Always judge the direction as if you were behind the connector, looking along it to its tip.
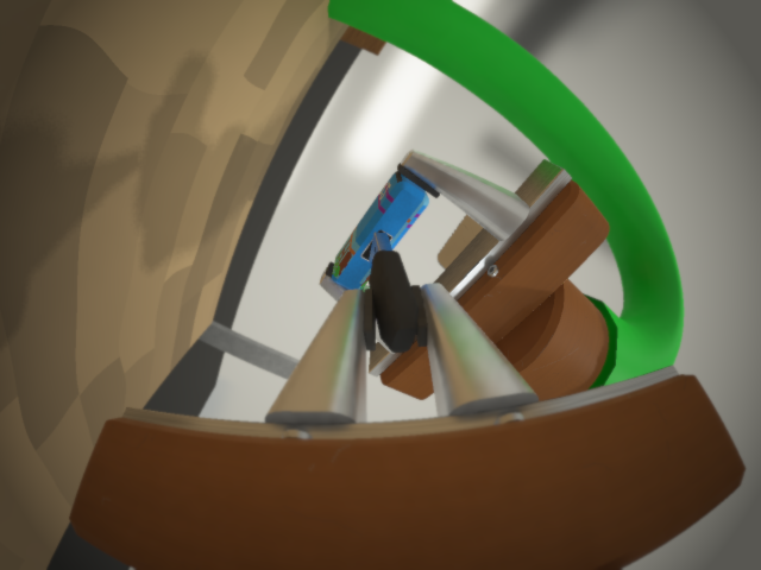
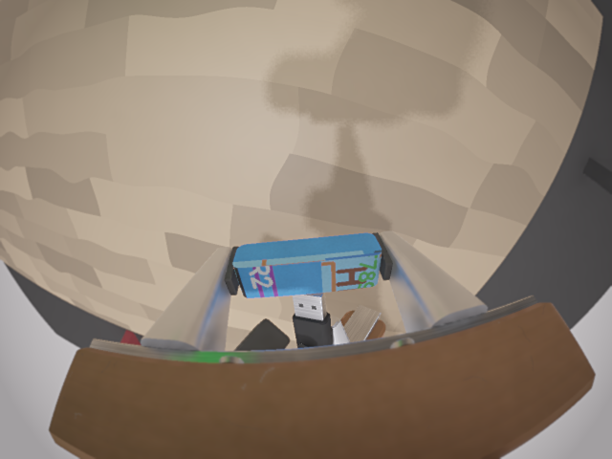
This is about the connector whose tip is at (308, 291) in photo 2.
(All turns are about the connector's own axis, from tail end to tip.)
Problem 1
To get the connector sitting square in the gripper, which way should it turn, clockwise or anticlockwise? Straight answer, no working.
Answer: Anticlockwise

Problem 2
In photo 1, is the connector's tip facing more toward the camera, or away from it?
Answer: Away

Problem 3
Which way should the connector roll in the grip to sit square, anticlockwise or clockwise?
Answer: Anticlockwise
